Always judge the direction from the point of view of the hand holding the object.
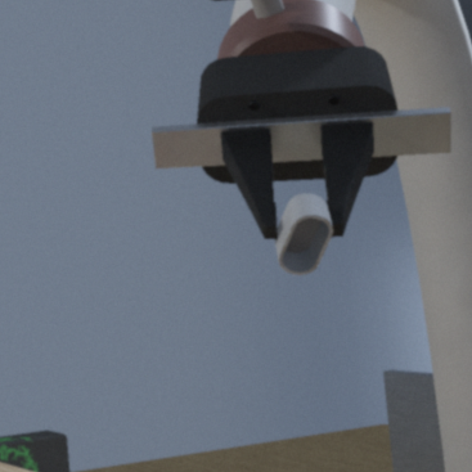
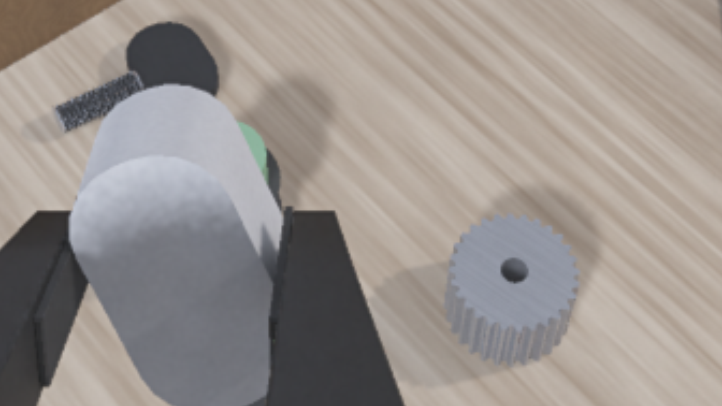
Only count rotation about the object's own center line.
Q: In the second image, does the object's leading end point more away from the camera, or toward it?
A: Away
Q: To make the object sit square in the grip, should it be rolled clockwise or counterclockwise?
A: Clockwise
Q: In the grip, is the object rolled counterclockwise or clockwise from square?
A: Counterclockwise
